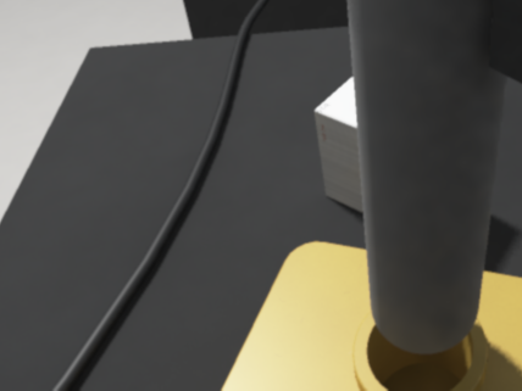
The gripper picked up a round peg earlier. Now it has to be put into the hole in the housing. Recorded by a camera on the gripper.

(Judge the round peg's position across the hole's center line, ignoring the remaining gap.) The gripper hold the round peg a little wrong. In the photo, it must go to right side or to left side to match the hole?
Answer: Left side

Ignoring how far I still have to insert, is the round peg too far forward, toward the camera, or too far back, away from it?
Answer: It's too far back.

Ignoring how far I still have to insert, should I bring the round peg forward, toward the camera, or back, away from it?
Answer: I should bring it forward.

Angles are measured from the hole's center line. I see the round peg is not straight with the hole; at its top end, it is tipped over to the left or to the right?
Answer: It is tipped to the right.

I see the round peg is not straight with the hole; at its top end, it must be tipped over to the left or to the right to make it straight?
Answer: It must be tipped to the left.

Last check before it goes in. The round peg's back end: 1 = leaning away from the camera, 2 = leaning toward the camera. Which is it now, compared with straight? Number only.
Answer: 2

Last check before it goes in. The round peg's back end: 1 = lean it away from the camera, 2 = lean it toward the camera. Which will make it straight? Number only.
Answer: 1
